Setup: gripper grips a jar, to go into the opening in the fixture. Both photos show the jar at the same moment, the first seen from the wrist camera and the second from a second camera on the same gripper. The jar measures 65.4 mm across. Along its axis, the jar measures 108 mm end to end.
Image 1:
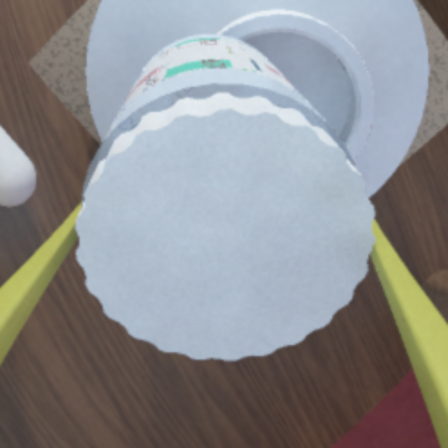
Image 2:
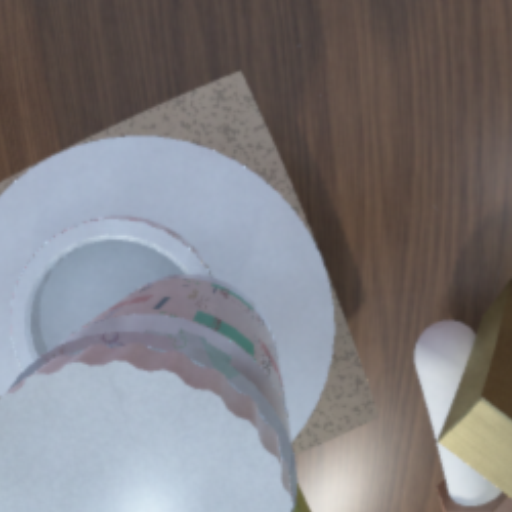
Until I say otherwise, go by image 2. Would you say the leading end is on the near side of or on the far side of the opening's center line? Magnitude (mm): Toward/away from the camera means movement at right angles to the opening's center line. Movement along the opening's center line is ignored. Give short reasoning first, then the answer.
Image 2: leading end at (188, 360), opening at (114, 329)
Image 1: leading end at (209, 111), opening at (279, 110)
Let g be the gap along the axis, d the offset away from image 2's camera, and s the offset to the right in image 2
s ≈ 29.7 mm
In image 2 it looks -2.1 mm out along the axis: 0.28 g + 0.93 d - 0.25 s = -2.1
In image 1 it looks -5.2 mm out along the axis: 0.28 g - 0.95 d - 0.1 s = -5.2
Solving: g = 5.7 mm, d = 4.0 mm
=> 4.0 mm to the far side
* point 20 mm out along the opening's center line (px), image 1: (282, 125)
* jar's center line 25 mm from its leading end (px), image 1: (211, 129)
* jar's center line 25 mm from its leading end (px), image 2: (180, 381)
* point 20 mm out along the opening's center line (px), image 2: (107, 344)
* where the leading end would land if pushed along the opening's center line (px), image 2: (188, 355)
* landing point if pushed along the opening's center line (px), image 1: (210, 107)
